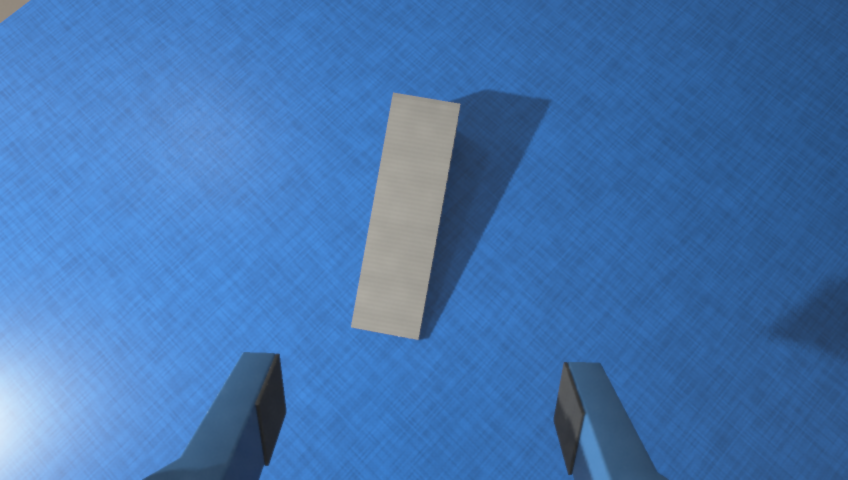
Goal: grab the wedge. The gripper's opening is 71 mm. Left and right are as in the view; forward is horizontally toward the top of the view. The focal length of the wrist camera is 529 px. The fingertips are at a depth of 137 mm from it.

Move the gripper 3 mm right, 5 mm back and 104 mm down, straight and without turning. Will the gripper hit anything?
Yes.
